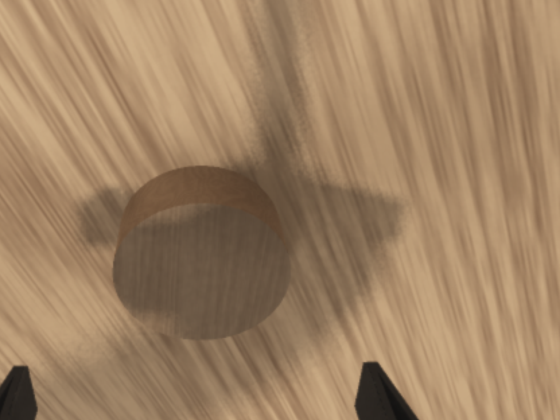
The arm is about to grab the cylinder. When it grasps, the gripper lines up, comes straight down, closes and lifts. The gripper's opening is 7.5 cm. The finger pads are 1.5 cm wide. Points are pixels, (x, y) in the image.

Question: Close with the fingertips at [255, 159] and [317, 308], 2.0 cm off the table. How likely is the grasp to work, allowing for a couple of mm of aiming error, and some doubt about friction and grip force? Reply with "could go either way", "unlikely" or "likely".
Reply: unlikely
